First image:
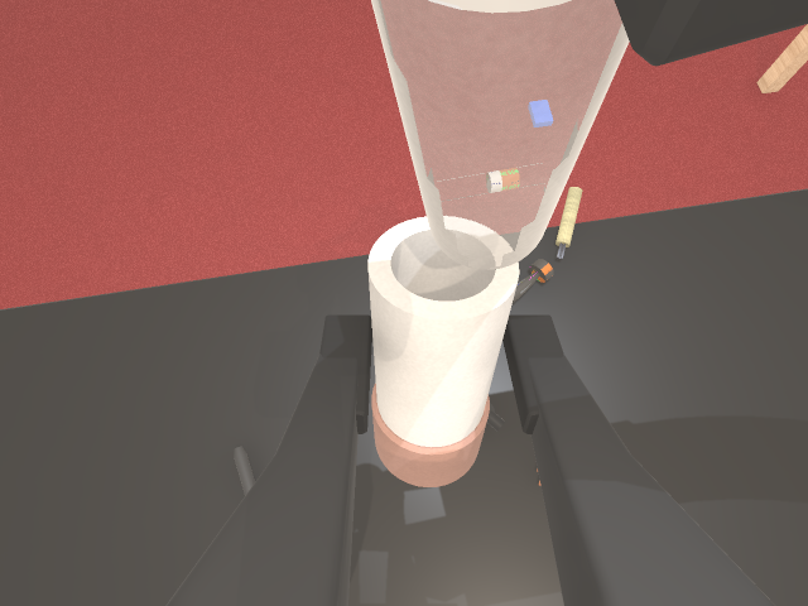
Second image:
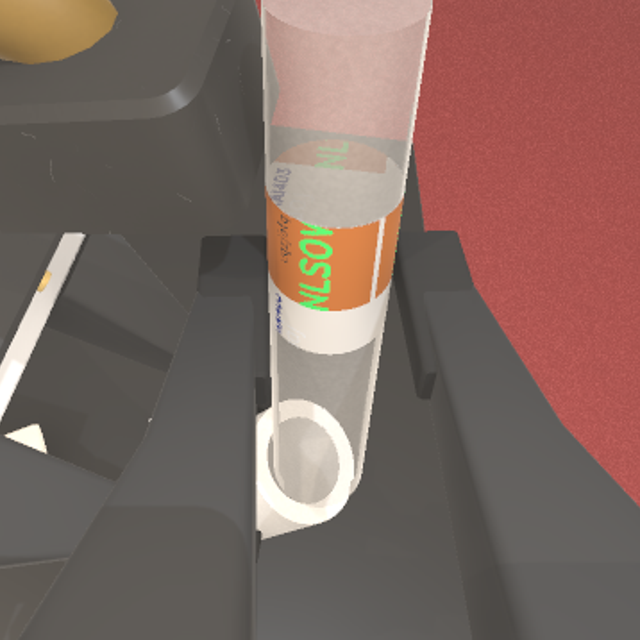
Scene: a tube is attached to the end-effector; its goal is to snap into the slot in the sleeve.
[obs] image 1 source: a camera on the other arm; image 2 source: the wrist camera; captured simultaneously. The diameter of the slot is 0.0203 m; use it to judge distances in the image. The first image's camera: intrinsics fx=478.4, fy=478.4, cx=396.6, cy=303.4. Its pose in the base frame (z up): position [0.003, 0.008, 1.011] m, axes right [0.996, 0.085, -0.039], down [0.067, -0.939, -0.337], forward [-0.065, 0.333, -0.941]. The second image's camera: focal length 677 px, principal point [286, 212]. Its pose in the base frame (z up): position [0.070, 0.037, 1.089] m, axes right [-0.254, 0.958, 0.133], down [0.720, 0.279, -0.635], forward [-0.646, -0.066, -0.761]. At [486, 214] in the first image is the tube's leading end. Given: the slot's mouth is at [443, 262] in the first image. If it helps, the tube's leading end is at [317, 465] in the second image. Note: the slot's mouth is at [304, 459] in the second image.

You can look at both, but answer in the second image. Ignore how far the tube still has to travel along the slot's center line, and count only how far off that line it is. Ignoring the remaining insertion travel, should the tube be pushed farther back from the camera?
Yes.

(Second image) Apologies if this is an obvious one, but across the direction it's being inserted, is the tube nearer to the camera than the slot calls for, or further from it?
nearer

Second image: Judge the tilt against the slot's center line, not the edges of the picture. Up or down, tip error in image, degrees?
Down 25°

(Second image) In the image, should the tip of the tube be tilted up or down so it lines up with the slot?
up

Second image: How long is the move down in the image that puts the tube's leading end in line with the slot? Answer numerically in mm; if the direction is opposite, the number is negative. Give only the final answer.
-3

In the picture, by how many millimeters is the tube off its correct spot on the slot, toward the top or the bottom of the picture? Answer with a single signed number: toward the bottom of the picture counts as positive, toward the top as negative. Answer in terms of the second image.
+3 mm

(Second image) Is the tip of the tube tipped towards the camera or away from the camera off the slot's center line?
Away

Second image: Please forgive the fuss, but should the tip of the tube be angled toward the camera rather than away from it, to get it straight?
Yes
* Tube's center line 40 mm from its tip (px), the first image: [500, 42]
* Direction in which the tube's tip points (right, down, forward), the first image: [0.15, 0.18, 0.97]
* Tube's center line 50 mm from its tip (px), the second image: [326, 322]
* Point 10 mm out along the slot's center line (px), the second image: [325, 449]
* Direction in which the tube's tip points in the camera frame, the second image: [0.00, 0.74, 0.67]
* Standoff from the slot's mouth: 15 mm
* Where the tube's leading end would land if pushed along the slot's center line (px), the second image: [285, 478]
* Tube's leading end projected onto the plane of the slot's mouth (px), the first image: [476, 276]
